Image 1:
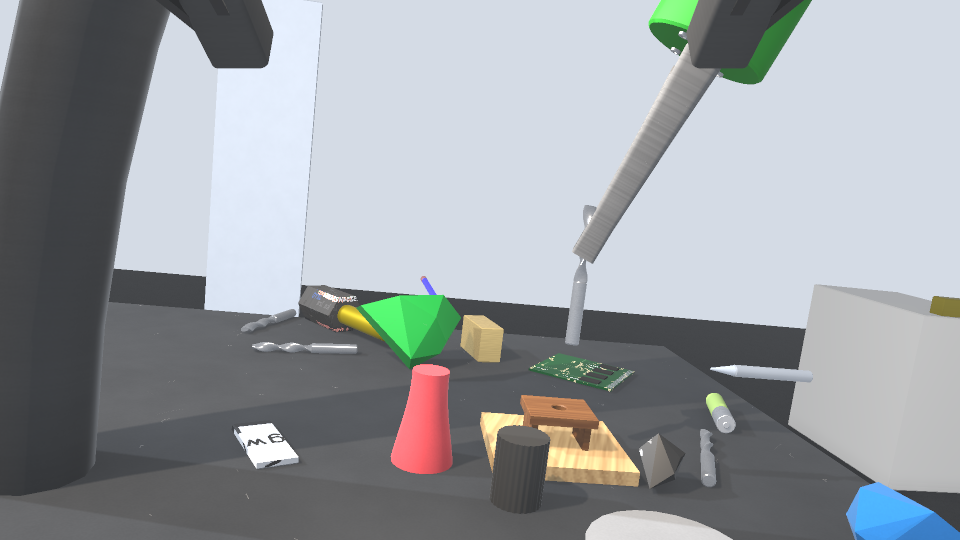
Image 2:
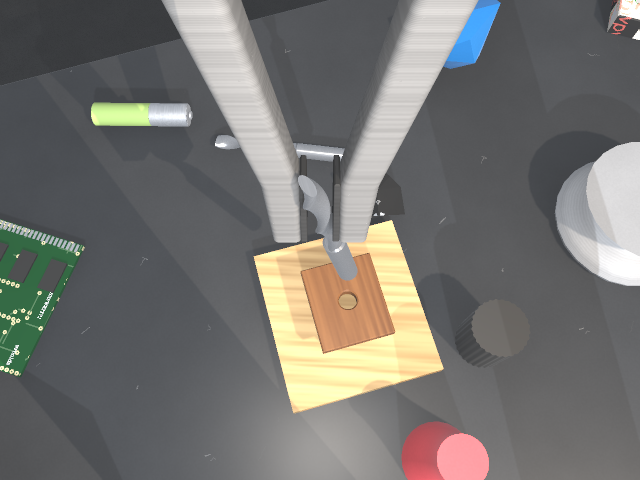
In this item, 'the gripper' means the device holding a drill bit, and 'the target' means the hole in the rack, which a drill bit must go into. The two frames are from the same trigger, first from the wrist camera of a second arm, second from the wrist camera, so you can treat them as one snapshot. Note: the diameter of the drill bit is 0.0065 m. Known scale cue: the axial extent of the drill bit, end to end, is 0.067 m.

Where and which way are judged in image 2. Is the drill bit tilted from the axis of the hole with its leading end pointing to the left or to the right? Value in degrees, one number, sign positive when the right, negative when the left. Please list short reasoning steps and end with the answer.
Leading end at x=348, y=271
50 mm back along its center line: x=320, y=214
If it were straight, that would be at x=356, y=212
The difference has a component of 35.4 px to the left
At about 3.99 px/mm, that's 35.4 / 3.99 = 8.9 mm
Its top leans asin(8.9 / 50) = 10° that way, so its leading end points to the right
Answer: 10
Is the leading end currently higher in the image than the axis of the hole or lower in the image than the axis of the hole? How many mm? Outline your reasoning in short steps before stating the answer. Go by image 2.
Leading end at x=348, y=271, hole at x=347, y=299
Gap along the axis ≈ 31.1 mm
Pushed straight in, it lands at x=344, y=295
Its miss has a component of 4.2 px toward the top of the picture
Scale that way ≈ 2.55 px/mm
Offset = 4.2 / 2.55 = 1.6 mm
Answer: 1.6 mm higher
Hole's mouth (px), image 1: x=559, y=407
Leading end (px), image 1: x=571, y=344
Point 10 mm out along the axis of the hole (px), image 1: x=562, y=387
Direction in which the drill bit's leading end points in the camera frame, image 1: [-0.14, 0.99, -0.03]
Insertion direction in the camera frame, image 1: [-0.11, 0.98, 0.14]
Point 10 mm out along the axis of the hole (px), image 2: x=349, y=293
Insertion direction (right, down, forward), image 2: [0.00, 0.35, 0.94]
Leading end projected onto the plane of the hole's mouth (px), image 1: x=563, y=407
